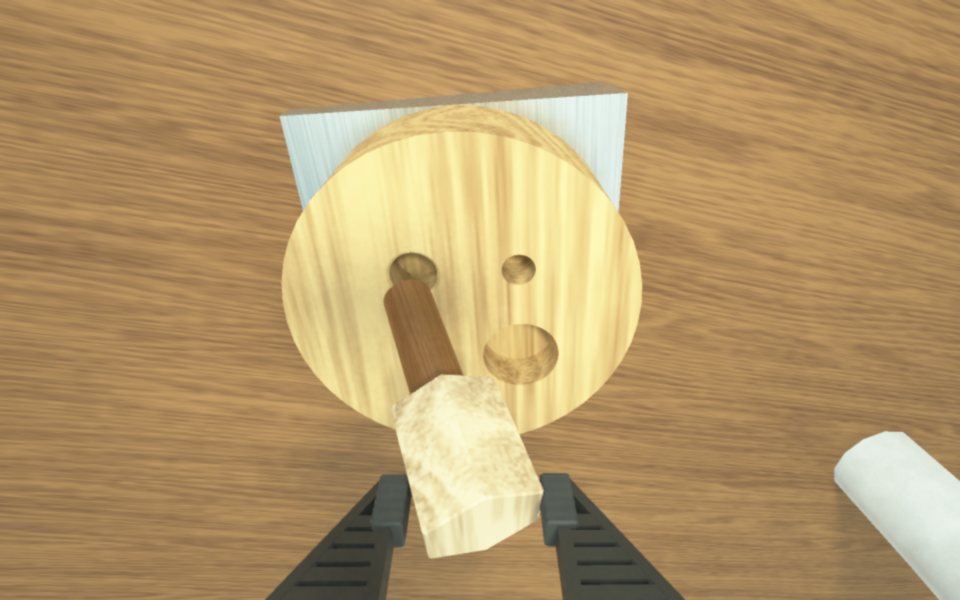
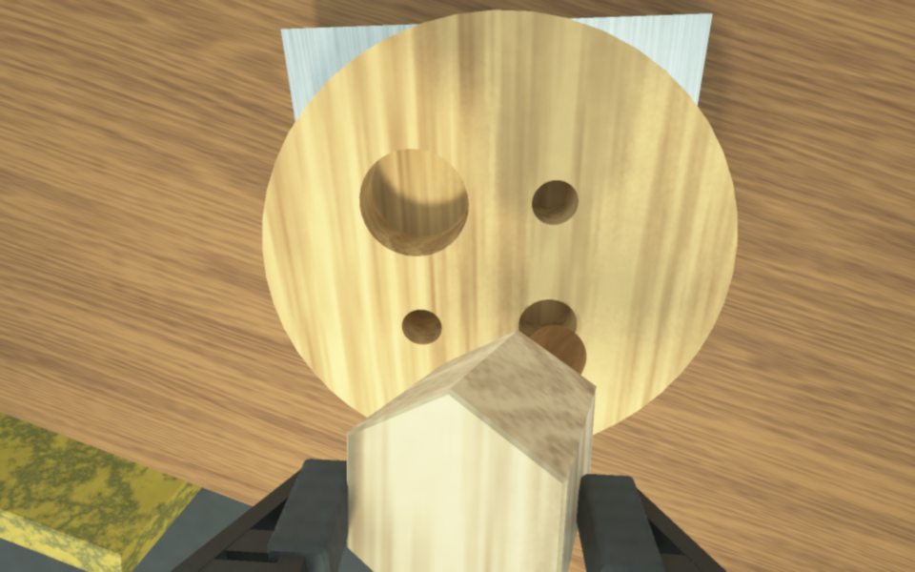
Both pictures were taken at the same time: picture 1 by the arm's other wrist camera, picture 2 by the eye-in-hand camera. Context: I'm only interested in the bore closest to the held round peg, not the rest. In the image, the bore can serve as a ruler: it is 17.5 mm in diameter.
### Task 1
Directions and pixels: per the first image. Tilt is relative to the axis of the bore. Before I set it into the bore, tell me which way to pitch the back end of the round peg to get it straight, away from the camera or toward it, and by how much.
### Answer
Toward the camera by 10°

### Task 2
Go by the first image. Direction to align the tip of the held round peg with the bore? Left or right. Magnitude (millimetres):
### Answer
right, 0.1 mm

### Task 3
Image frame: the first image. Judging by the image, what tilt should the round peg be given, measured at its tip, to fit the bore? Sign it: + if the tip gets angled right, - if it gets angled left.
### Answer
22°

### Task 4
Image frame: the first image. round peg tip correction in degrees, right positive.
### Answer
22
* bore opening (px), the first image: (413, 275)
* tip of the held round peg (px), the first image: (407, 298)
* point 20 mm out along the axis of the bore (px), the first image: (406, 304)
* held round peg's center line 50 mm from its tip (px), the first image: (450, 424)
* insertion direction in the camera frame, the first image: [0.00, -0.51, 0.86]
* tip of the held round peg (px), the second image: (555, 354)
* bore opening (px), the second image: (548, 327)
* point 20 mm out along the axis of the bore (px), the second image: (557, 365)
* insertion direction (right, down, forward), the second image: [0.05, -0.42, 0.91]
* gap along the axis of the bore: 15.3 mm
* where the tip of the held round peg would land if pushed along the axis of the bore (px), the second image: (548, 326)
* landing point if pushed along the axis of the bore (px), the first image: (412, 276)

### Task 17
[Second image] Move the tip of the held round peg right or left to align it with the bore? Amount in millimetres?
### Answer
left, 0.3 mm
